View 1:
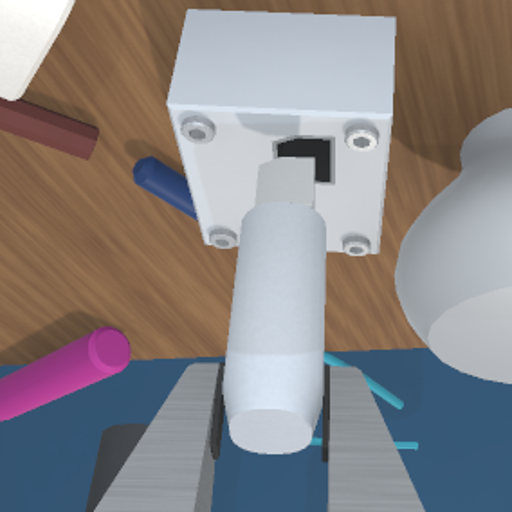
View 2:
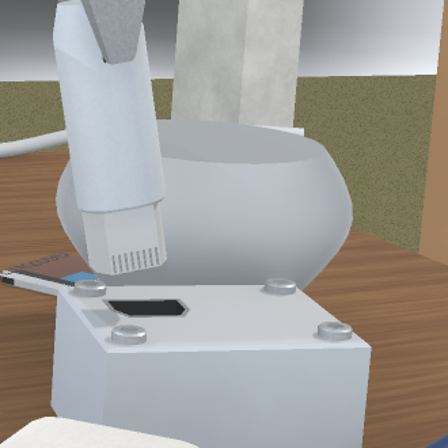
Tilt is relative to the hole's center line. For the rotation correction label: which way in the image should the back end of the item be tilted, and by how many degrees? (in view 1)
Left, 2°
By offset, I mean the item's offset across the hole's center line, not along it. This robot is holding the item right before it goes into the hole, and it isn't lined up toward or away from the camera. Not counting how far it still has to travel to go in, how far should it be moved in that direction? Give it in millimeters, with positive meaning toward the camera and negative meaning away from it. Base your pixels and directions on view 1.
-4.7 mm
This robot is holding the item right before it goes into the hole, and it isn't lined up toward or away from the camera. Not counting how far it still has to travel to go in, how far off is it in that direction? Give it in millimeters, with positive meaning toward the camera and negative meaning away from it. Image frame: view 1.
+4.7 mm
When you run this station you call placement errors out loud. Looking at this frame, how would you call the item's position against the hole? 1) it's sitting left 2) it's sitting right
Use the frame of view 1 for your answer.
1
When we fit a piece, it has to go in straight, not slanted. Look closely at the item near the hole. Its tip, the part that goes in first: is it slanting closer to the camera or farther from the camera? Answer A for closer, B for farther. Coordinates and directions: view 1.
B
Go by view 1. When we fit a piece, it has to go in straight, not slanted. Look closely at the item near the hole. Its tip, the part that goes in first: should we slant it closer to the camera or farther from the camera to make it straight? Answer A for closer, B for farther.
A
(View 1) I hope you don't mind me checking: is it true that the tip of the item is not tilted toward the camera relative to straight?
Yes
